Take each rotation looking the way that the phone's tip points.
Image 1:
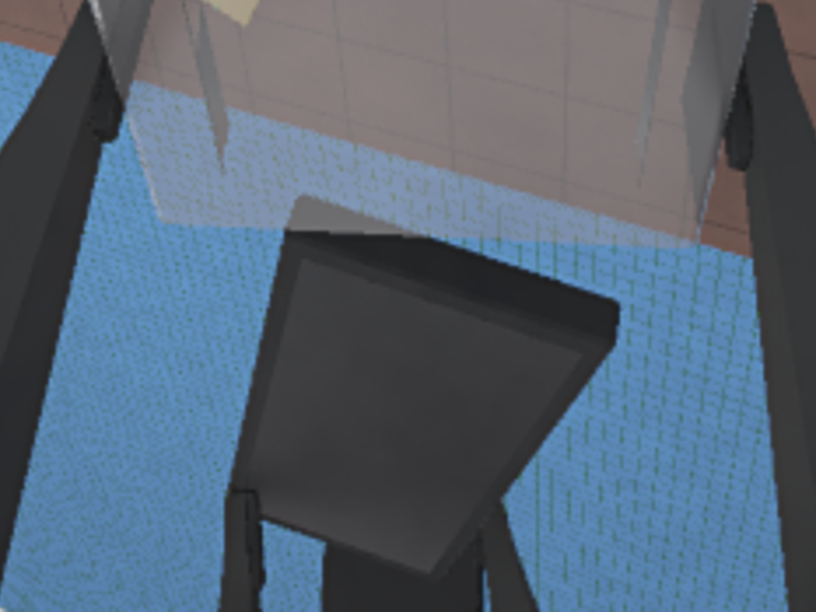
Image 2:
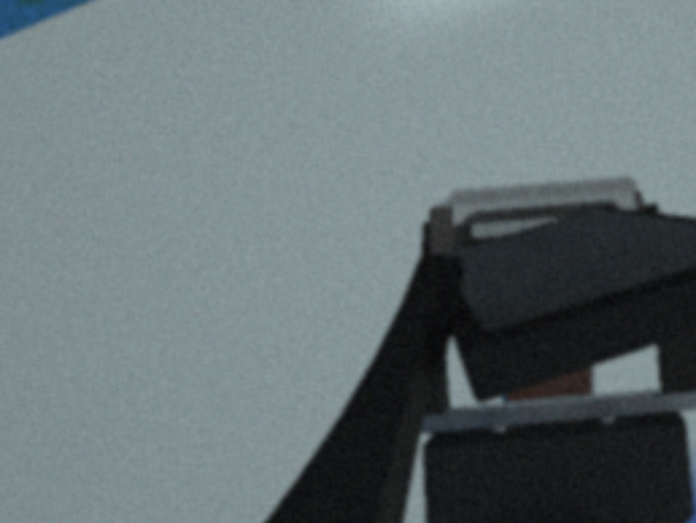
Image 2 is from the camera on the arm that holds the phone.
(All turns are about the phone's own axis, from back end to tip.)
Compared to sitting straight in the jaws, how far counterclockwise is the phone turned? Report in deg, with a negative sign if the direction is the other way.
18
